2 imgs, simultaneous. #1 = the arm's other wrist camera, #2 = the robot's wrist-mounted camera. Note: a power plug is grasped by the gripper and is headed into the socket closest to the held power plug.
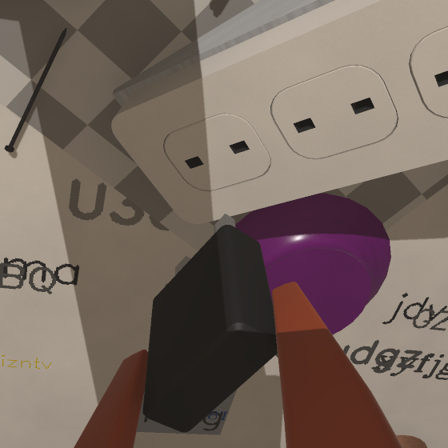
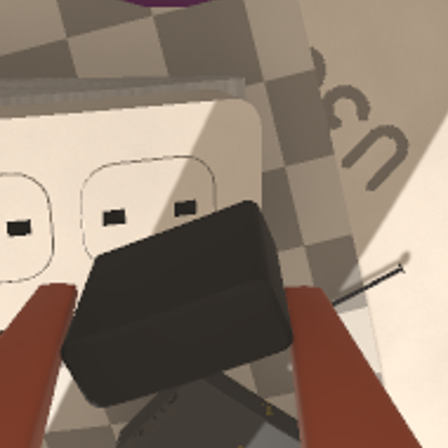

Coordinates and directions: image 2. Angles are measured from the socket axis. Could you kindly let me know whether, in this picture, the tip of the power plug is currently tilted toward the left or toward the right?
The tip is tilted toward the right.
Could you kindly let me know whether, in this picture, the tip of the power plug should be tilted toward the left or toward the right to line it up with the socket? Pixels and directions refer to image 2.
The tip should be tilted toward the left.
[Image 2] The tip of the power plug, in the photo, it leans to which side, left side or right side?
right
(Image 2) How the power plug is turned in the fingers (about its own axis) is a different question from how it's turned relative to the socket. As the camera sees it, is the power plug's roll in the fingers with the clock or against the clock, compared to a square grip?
against the clock
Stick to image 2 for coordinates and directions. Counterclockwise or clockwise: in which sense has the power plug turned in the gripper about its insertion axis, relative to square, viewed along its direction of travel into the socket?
Counterclockwise
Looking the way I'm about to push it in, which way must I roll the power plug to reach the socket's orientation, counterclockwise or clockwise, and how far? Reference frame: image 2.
Clockwise, 21°.
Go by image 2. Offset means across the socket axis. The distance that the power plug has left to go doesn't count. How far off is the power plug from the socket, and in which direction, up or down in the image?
9.1 mm up
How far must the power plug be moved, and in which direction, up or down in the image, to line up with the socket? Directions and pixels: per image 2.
9.1 mm down
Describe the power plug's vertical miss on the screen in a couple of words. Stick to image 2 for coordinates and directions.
Too far up
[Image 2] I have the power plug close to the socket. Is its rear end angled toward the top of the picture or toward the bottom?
Bottom
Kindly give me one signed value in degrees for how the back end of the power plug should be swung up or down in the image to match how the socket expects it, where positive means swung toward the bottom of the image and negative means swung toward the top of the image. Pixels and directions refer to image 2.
-2°
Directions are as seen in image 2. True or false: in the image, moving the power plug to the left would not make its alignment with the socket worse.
False
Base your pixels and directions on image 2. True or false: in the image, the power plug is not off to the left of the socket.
False
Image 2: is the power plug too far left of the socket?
yes
